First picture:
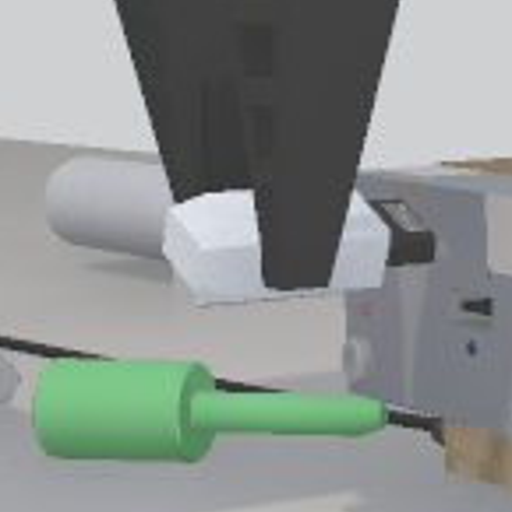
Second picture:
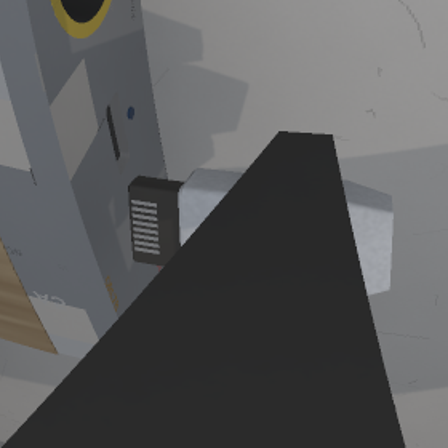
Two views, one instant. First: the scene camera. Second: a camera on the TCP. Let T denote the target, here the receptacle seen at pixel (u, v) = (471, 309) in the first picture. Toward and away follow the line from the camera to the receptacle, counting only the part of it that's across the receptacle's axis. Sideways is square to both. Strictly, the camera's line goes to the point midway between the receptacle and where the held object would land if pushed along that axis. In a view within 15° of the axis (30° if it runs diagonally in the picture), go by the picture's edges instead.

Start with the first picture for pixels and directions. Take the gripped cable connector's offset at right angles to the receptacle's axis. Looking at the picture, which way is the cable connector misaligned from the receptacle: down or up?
Up

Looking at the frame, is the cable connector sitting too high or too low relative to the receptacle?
Too high

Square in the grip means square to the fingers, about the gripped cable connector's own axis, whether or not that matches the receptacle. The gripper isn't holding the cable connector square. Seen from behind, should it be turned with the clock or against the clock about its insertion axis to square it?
It should be turned against the clock.

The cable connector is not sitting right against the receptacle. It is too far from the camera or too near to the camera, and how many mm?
Too far from the camera, by 4.6 mm.

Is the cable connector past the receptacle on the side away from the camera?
Yes

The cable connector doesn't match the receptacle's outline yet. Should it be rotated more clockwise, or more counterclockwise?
It should be rotated more counterclockwise.

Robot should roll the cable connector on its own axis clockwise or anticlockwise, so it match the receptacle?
anticlockwise

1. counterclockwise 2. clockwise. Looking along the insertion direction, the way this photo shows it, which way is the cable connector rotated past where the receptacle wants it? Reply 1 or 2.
2
